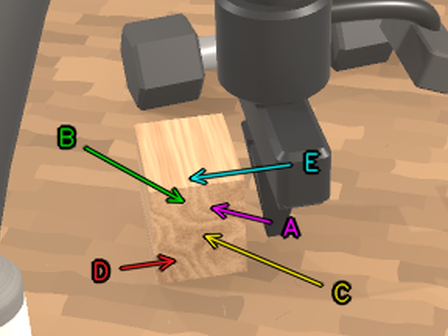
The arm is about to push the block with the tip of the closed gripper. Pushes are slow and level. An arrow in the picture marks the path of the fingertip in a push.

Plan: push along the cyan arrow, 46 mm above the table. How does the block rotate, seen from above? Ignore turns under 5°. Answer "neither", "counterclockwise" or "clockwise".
neither
